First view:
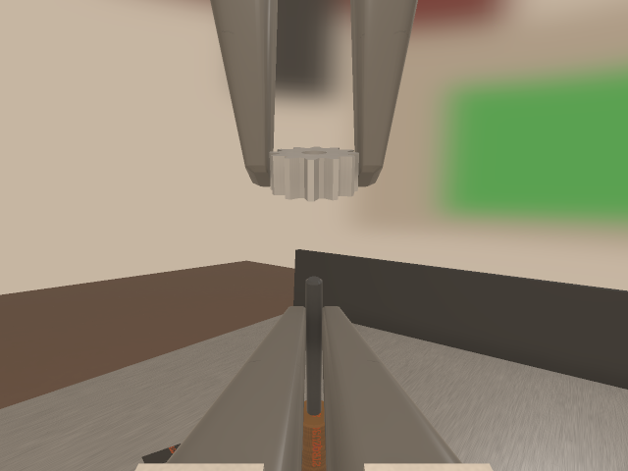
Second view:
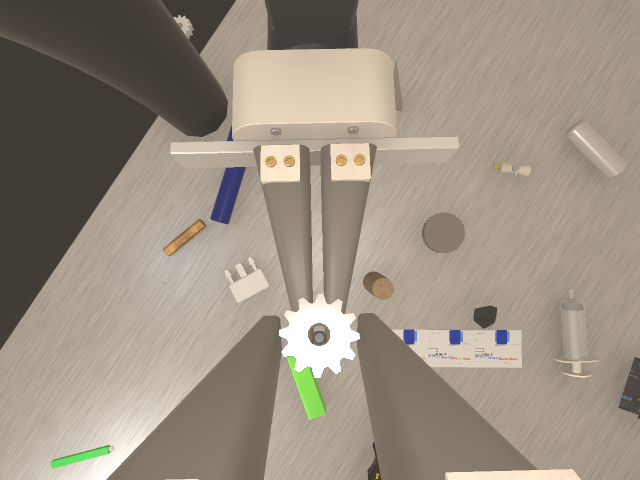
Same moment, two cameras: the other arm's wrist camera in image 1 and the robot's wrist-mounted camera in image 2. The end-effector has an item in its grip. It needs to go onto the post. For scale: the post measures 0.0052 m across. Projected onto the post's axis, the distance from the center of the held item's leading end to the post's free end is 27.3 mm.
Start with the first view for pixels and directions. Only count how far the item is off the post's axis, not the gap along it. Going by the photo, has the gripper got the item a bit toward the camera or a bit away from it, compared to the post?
A bit away from the camera, 1.2 mm.
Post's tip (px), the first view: (313,279)
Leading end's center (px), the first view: (314,190)
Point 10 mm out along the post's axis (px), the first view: (313,248)
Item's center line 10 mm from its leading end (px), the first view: (314,154)
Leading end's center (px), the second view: (319,336)
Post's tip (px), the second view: (319,337)
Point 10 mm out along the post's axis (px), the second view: (319,336)
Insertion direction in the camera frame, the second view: [0.00, 0.30, 0.95]
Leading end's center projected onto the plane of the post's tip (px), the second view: (319,340)
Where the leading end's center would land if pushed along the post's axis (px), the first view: (314,277)
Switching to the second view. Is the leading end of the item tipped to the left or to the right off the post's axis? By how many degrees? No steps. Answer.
0 degrees
